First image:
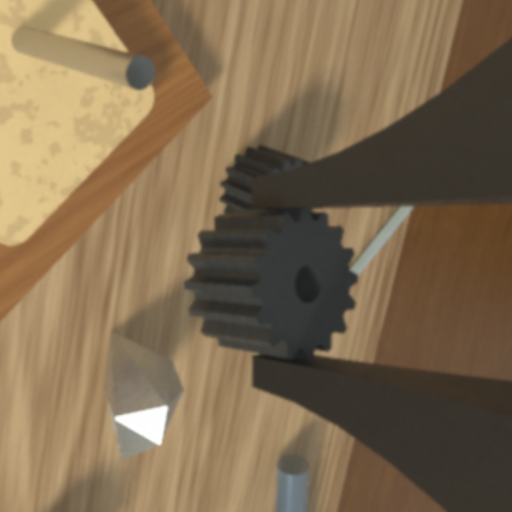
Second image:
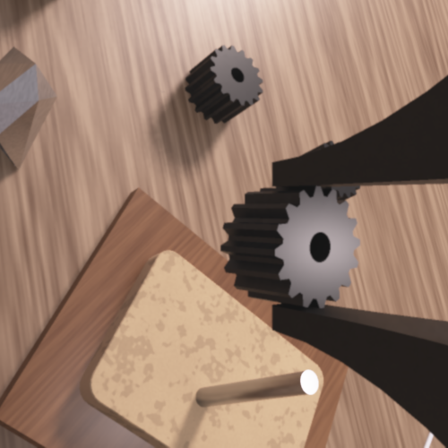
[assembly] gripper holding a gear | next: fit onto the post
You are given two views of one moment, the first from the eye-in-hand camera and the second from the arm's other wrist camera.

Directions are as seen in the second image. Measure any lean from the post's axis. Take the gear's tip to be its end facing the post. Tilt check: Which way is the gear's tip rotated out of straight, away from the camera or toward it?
The tip is rotated 1.8° away from the camera.

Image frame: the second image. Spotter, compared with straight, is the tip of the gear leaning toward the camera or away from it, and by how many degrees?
Away from the camera, 1.8°

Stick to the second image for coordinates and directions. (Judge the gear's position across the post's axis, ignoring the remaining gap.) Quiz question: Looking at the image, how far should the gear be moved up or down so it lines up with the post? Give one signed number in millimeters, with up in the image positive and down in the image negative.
-35 mm

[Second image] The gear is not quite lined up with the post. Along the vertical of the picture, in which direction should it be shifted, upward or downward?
Downward

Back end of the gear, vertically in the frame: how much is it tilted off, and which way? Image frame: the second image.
17.5°, down

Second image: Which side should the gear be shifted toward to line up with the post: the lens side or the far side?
the far side

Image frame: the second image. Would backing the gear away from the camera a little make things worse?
No

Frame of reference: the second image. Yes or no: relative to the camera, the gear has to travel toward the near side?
No
